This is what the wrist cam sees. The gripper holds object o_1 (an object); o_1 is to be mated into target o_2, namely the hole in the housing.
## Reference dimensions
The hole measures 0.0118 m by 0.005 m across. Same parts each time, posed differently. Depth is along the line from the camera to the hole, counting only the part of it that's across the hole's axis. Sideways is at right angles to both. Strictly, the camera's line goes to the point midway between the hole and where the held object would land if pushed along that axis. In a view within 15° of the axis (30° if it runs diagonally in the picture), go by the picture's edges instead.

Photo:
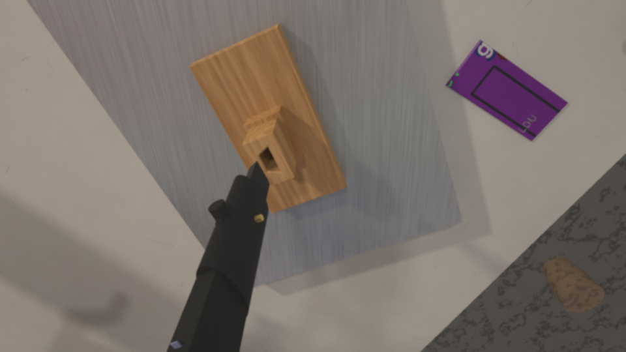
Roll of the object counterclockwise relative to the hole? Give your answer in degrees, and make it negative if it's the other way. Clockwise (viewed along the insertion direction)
2
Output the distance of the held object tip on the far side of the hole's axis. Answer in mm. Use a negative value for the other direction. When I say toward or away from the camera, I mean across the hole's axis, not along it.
-2.9
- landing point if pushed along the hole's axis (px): [264, 153]

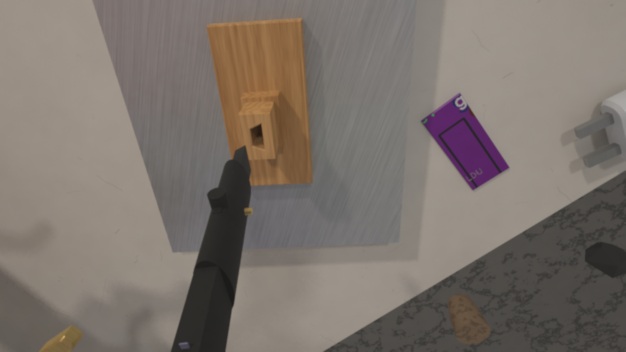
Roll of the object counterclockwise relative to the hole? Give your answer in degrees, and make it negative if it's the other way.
2
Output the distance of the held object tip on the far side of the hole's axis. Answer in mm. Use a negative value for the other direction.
-4.9
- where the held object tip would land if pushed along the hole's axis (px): [255, 125]

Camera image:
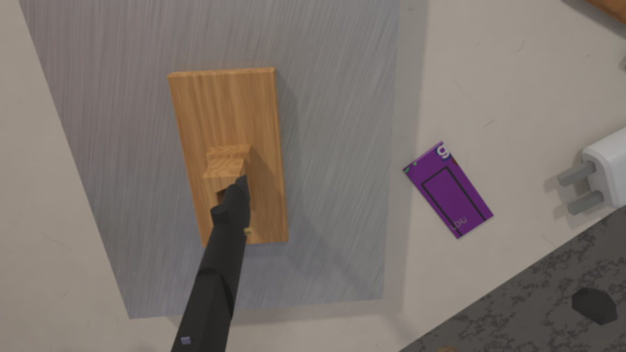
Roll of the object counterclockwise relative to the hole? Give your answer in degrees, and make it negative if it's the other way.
3
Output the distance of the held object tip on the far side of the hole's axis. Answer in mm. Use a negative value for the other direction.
-9.9
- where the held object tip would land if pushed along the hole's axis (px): [244, 182]

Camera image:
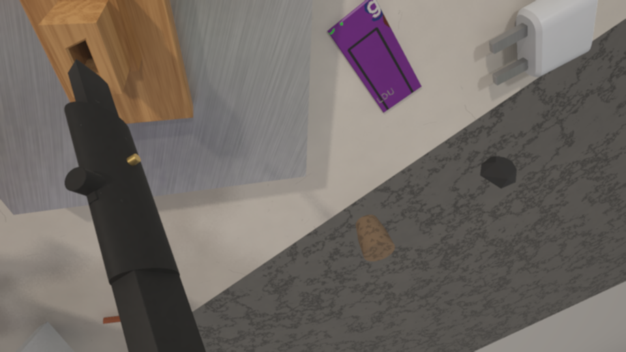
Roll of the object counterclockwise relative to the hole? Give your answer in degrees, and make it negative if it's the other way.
24
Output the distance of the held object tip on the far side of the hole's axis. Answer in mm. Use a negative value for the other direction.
-4.5
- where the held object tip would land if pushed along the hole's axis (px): [93, 51]

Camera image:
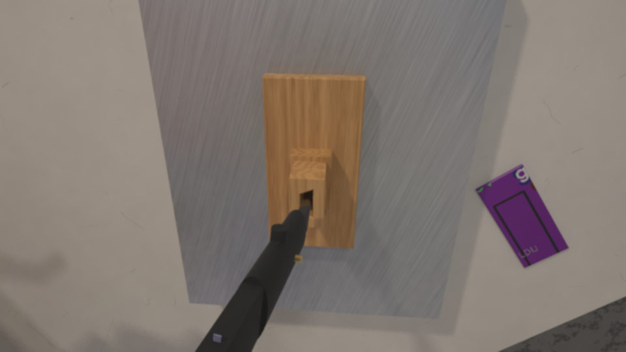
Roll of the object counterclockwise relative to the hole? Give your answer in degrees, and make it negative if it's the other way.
-6
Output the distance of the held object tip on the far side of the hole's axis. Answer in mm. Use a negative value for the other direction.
1.6
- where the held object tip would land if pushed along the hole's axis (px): [306, 207]

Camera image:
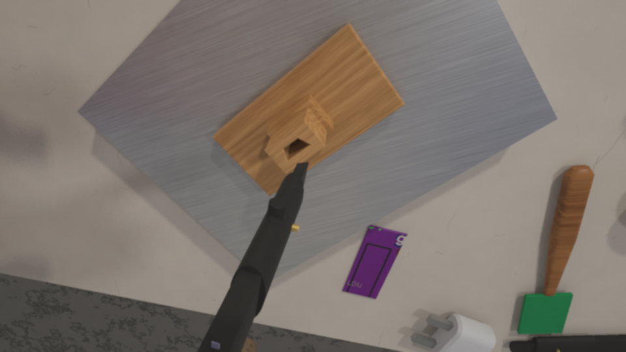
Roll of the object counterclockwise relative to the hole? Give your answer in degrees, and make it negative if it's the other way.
40
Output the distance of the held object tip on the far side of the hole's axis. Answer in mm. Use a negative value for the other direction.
-1.8
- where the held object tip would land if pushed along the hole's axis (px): [306, 147]

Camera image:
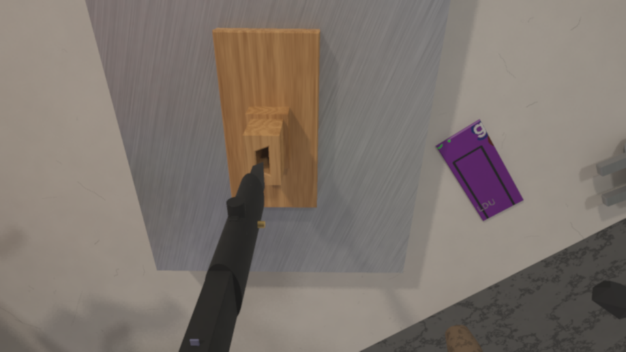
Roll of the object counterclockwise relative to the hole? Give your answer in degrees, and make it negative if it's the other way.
0
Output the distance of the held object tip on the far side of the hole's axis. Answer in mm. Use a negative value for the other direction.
0.0
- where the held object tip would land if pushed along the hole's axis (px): [262, 161]

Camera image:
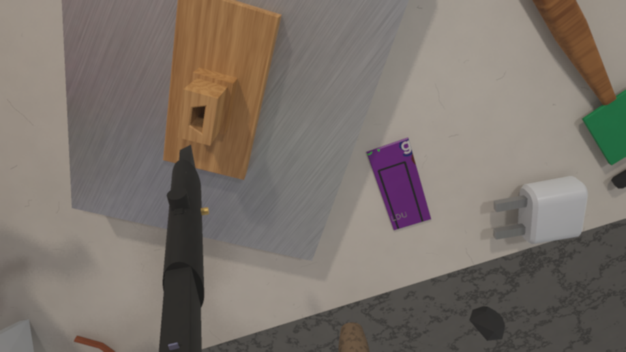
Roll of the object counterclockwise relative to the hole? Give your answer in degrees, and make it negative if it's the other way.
15
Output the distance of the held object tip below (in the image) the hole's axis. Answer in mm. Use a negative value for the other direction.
3.6
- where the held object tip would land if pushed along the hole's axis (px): [208, 127]
